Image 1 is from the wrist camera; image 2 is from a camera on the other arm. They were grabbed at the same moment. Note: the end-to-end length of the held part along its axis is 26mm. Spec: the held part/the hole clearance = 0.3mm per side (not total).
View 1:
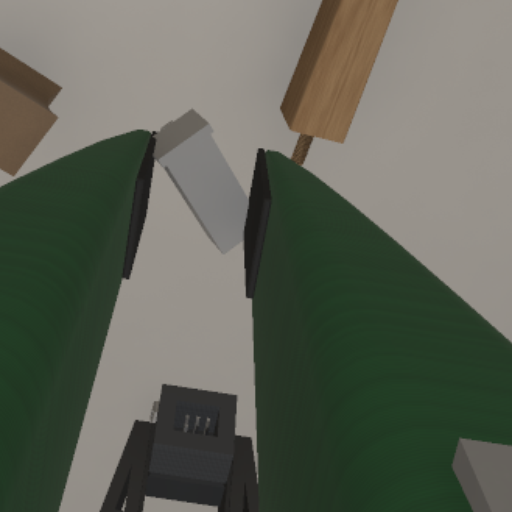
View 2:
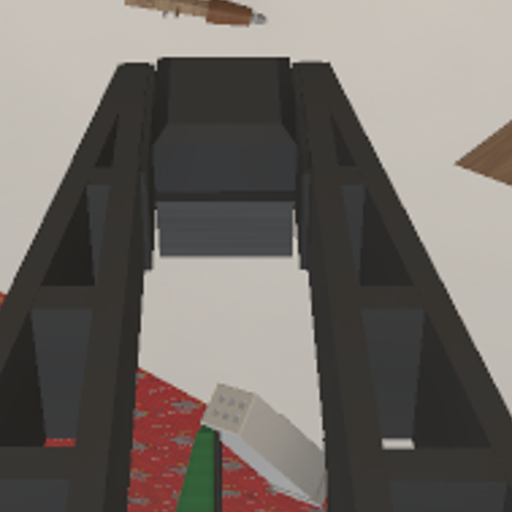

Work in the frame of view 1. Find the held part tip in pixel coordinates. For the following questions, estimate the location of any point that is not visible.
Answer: (235, 232)
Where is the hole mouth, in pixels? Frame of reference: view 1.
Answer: (196, 418)
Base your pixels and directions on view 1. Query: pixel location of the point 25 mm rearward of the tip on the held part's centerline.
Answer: (179, 139)
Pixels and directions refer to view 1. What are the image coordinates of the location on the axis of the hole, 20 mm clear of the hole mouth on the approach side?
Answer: (208, 364)
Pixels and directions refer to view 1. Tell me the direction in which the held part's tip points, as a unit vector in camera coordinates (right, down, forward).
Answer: [0.43, 0.74, 0.51]
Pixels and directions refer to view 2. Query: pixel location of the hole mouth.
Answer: (225, 209)
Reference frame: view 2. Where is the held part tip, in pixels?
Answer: (227, 408)
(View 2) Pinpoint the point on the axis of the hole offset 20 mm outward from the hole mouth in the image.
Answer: (226, 295)
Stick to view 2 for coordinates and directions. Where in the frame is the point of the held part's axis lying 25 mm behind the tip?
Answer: (302, 473)
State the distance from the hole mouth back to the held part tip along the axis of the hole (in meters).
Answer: 0.0570 m
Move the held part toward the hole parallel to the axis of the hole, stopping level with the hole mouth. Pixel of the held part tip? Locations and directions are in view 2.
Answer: (224, 190)
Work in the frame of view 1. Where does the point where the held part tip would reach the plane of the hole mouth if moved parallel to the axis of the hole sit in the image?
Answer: (198, 405)
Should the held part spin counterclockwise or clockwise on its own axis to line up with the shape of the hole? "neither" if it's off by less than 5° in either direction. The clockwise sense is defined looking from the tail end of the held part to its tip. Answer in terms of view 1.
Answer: Clockwise
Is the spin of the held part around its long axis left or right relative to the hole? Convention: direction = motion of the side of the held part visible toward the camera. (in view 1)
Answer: Right
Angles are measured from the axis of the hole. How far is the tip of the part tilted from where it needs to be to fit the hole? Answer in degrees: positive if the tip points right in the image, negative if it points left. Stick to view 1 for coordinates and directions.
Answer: +33.3°
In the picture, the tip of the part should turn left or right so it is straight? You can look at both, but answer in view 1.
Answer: left
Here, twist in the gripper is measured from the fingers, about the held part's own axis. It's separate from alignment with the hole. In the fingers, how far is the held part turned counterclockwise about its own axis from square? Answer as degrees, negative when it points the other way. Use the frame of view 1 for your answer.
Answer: 31.7
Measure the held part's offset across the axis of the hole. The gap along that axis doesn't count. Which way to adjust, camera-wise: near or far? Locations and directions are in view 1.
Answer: Near.
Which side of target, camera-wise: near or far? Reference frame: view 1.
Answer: Far.
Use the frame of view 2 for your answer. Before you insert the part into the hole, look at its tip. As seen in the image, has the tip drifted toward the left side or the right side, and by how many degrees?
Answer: The left side, 33.5 degrees
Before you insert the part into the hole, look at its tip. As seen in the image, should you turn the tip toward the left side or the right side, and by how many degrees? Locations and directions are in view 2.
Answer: The right side, 33.5 degrees
